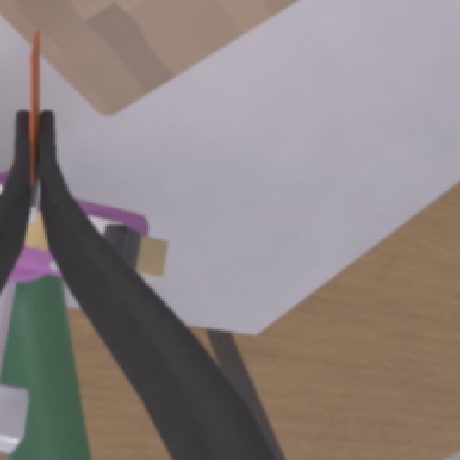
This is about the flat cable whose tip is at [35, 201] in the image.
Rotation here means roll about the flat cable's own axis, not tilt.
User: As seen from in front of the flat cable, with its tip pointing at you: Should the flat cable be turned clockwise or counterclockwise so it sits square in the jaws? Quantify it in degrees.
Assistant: clockwise, 5 degrees
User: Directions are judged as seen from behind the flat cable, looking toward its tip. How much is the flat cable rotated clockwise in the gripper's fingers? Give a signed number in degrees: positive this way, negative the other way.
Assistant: 5
